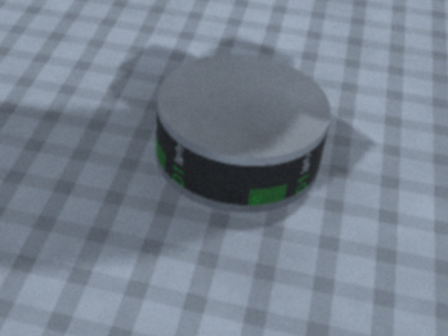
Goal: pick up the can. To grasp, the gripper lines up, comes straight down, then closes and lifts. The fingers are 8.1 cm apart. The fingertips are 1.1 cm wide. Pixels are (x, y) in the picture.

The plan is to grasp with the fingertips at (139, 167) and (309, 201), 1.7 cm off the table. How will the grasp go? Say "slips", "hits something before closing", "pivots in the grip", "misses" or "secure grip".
slips
